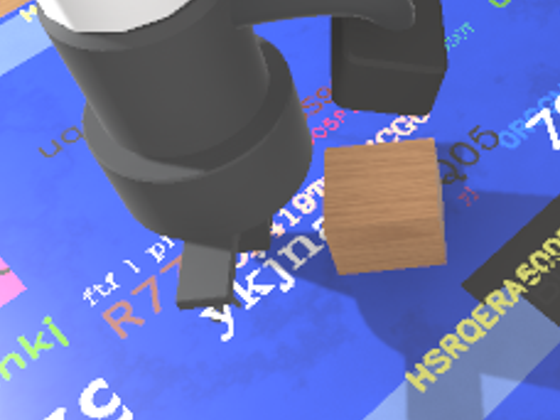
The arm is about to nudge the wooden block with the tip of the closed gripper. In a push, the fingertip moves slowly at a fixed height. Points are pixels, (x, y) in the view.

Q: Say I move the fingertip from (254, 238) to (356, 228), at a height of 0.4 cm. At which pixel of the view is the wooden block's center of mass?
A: (386, 206)

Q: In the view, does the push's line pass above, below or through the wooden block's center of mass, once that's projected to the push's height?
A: Through it

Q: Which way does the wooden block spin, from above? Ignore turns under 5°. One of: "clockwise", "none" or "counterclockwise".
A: none
